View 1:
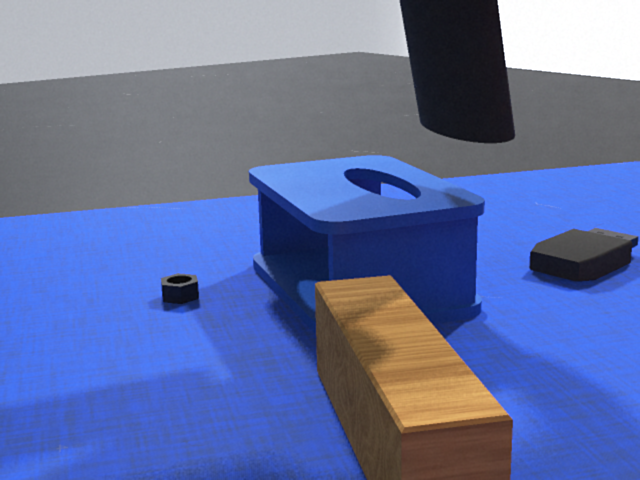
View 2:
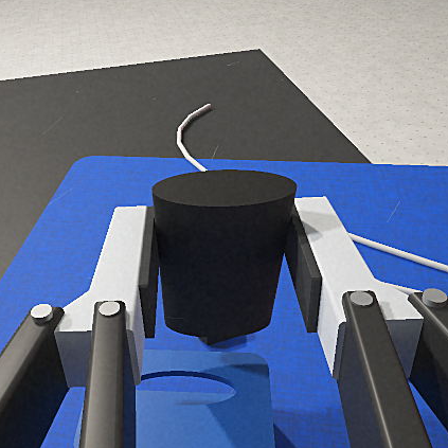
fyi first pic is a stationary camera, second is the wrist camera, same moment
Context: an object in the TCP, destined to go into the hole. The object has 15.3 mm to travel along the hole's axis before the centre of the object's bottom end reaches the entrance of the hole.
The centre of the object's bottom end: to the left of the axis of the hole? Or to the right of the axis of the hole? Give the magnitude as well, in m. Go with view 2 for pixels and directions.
Right, 0.0138 m
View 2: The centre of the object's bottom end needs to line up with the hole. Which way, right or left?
Left
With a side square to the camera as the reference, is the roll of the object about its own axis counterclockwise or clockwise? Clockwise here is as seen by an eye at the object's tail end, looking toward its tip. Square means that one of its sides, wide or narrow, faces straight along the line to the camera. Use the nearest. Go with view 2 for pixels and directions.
Counterclockwise
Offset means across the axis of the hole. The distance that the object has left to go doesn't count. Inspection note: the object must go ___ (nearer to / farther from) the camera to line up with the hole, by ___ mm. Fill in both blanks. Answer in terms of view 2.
Nearer to, 17.1 mm
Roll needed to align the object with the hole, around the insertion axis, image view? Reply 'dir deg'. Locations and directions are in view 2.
cw 4
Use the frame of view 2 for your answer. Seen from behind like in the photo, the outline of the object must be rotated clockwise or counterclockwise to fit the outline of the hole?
clockwise
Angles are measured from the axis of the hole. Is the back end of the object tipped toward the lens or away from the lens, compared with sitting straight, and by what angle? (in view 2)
Toward the lens, 12°
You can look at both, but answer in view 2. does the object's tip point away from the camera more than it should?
yes
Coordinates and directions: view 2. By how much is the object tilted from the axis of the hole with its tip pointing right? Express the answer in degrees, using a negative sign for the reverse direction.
-1
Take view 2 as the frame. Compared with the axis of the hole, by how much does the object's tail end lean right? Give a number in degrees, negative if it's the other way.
1
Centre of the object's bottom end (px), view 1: (464, 127)
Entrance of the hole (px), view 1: (380, 182)
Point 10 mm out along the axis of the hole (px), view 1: (380, 145)
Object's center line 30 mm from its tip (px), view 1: (447, 10)
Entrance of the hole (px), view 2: (181, 387)
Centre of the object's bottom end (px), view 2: (217, 320)
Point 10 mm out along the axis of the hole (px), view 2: (180, 369)
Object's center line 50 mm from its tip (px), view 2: (221, 232)
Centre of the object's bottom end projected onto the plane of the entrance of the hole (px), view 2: (217, 348)
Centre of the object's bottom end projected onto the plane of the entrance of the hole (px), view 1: (463, 185)
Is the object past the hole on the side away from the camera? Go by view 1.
No
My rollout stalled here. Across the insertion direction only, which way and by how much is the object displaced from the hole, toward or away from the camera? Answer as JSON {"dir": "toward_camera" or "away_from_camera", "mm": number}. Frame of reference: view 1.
{"dir": "toward_camera", "mm": 3.1}
